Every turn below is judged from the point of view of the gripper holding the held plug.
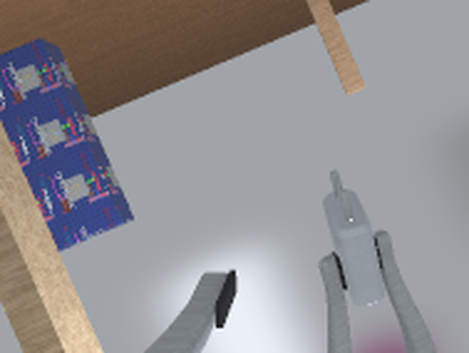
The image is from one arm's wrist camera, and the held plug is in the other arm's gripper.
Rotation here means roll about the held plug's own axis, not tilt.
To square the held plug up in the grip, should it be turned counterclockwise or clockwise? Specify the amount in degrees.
clockwise, 14°
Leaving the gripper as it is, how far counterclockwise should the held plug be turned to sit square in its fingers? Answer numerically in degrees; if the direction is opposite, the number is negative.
-14
